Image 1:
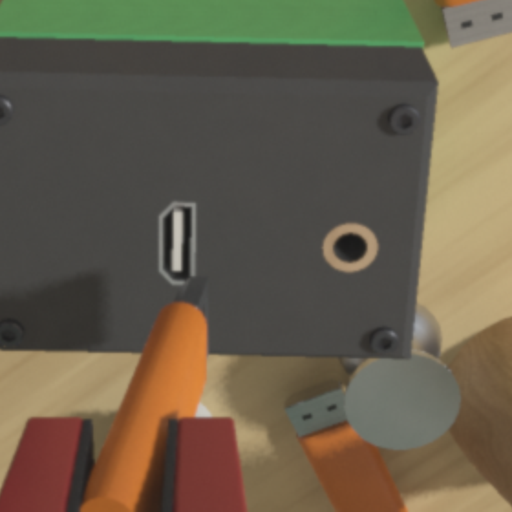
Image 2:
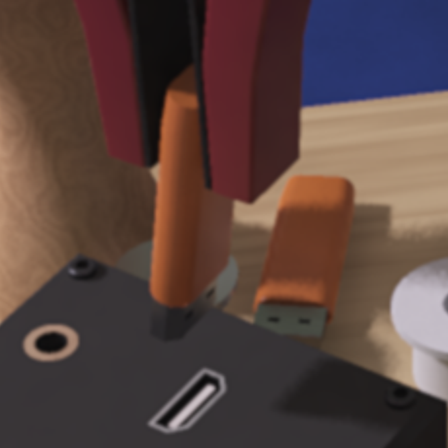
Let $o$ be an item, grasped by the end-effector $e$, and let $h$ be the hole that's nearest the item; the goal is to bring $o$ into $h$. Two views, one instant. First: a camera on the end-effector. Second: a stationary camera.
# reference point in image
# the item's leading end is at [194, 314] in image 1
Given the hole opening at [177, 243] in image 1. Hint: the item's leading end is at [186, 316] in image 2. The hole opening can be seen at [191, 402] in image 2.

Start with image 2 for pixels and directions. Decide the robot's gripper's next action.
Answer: Swing the item's tail end 7° to the left and 7° away from the viewer, pivoting on its tip. Shift the item 0.5 mm to the left and 6.0 mm toward the viewer. Then slide it straight in.

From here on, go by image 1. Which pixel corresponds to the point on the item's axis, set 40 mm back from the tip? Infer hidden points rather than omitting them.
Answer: [131, 488]

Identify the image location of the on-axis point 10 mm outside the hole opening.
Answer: [174, 275]

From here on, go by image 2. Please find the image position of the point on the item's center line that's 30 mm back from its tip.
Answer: [198, 179]

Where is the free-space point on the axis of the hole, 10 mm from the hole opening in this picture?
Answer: [187, 355]

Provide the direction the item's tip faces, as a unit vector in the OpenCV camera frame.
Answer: [-0.07, 0.73, 0.68]

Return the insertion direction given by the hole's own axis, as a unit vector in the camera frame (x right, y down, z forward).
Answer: [0.06, 0.80, 0.60]

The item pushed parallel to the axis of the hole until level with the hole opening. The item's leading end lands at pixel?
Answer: [192, 377]

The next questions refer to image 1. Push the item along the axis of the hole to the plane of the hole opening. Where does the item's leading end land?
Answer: [196, 270]

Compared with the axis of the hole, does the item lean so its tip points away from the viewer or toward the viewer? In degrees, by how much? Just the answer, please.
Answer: 0°

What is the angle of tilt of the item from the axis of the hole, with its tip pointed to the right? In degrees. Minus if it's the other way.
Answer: +10

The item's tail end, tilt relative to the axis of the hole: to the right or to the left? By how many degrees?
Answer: Left, 10°
